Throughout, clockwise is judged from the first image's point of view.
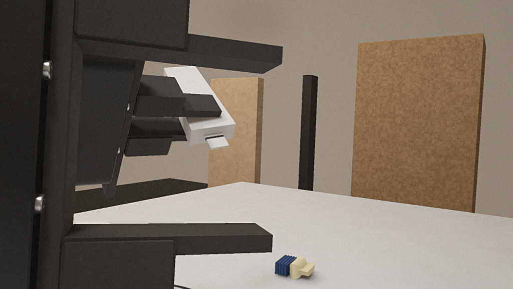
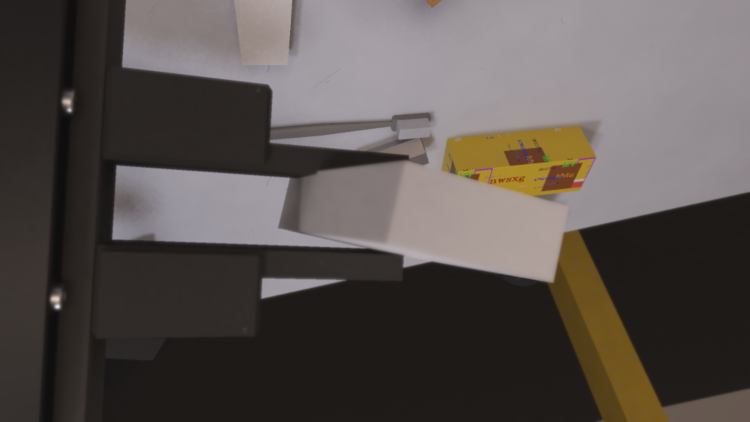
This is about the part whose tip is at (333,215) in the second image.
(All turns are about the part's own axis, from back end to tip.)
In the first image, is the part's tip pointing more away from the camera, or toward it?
Toward
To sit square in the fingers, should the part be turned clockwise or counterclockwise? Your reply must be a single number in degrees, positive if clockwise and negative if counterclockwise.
10.2
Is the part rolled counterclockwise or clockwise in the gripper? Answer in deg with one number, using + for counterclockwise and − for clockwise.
10.2
